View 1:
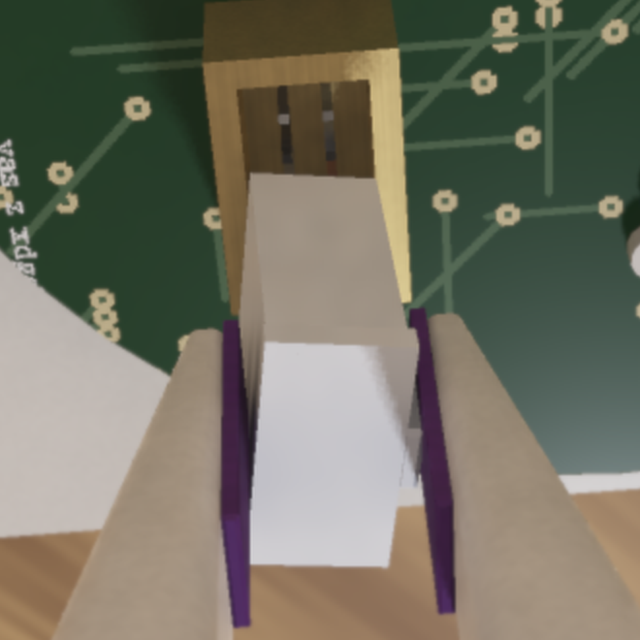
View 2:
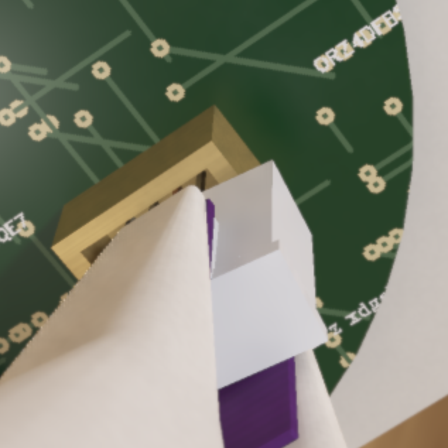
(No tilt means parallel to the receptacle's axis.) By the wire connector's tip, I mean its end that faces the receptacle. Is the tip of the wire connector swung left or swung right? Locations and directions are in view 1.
It's swung left.
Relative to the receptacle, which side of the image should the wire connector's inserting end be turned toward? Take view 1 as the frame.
Right
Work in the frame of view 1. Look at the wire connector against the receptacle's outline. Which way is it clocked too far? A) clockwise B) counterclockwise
A
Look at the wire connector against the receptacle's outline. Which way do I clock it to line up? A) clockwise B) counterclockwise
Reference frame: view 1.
B
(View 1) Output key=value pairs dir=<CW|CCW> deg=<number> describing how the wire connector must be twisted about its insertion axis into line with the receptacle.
dir=CCW deg=9
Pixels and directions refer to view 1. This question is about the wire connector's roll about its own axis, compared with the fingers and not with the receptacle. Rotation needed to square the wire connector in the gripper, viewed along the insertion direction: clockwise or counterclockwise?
Counterclockwise
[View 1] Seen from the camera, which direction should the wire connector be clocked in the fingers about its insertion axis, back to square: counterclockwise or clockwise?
counterclockwise
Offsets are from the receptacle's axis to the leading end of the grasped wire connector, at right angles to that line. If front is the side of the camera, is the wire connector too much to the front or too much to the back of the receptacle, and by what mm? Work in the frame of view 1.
Too much to the back, 6 mm.
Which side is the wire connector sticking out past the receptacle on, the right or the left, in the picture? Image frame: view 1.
left
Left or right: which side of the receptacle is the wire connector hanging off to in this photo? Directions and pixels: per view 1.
left
